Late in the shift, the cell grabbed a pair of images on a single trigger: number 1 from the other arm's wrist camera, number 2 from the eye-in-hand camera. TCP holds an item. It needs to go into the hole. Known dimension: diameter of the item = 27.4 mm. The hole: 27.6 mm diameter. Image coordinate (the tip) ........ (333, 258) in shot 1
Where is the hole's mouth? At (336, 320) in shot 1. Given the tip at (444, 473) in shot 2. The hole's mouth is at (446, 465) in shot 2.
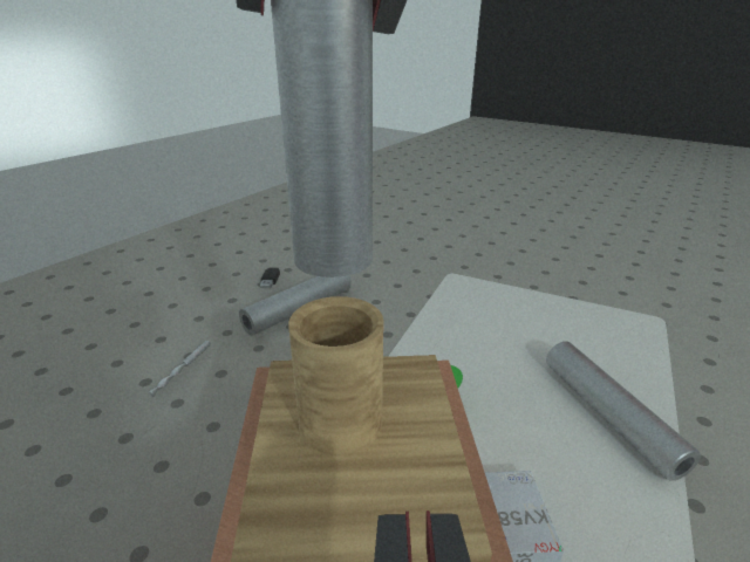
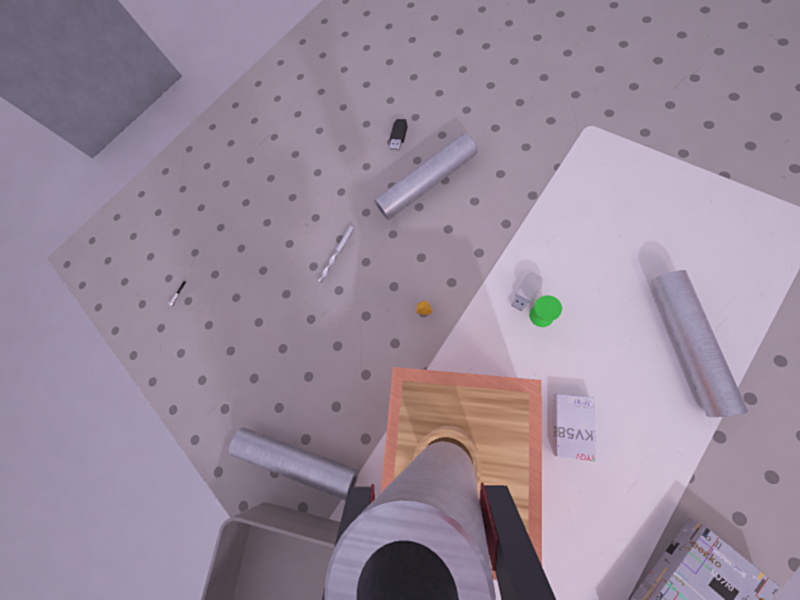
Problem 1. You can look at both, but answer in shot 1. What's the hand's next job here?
It's lined up and straight, so slide it straight in.
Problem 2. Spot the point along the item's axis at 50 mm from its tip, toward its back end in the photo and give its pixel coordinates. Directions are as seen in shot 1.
(327, 108)
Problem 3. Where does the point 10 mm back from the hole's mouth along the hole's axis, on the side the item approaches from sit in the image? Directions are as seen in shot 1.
(335, 298)
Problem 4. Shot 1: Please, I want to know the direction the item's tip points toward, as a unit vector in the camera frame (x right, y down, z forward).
[0.00, 0.87, 0.49]
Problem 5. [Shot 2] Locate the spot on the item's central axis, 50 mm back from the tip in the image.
(437, 497)
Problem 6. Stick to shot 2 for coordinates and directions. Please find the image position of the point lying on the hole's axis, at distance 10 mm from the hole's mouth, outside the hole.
(445, 468)
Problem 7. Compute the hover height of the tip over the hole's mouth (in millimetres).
26 mm
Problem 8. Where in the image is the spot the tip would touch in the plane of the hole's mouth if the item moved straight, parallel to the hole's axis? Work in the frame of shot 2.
(446, 465)
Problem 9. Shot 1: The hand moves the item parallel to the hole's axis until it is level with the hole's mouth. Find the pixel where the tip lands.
(336, 321)
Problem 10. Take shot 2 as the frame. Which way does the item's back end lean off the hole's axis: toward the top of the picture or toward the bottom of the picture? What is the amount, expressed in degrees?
0°
